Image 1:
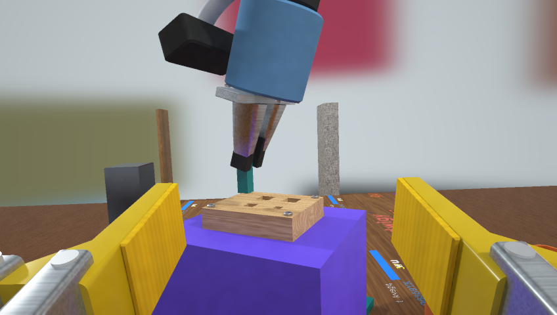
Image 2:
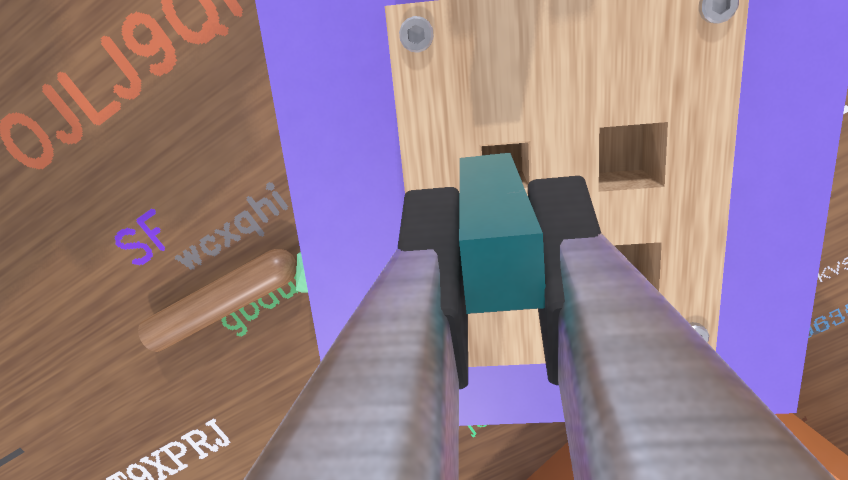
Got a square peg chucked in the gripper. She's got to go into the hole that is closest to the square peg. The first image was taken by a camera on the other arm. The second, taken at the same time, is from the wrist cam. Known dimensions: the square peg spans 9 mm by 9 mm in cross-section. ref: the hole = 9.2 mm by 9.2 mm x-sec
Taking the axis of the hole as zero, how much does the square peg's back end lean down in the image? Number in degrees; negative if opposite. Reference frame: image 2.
0
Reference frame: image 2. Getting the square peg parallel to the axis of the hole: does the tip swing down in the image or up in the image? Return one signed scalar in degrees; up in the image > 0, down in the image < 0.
0
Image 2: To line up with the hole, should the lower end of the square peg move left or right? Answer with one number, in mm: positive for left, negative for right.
-4.3
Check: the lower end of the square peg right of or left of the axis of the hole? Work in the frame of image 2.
Left
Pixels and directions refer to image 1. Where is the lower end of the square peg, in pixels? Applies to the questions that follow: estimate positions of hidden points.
(245, 192)
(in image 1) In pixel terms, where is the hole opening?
(250, 204)
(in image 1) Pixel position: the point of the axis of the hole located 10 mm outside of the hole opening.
(249, 192)
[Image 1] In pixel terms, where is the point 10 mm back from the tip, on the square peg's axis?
(245, 179)
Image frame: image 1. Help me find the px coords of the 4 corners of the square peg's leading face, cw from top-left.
(237, 192), (244, 190), (253, 191), (247, 193)
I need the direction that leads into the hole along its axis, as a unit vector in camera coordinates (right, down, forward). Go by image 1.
[0.04, 0.99, 0.10]
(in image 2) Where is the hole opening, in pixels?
(505, 167)
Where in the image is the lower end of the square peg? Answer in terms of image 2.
(486, 179)
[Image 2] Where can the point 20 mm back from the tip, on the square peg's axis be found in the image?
(492, 212)
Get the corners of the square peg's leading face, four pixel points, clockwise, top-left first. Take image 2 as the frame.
(459, 157), (510, 152), (513, 201), (464, 205)
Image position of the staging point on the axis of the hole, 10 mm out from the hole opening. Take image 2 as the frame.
(510, 179)
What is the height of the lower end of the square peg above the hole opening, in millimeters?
11.3
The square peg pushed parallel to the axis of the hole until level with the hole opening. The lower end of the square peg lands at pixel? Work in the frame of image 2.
(484, 165)
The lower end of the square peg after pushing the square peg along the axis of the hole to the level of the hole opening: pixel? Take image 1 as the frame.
(246, 206)
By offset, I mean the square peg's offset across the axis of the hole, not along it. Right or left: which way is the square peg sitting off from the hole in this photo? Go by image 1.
left
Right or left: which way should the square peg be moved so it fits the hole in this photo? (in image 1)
right
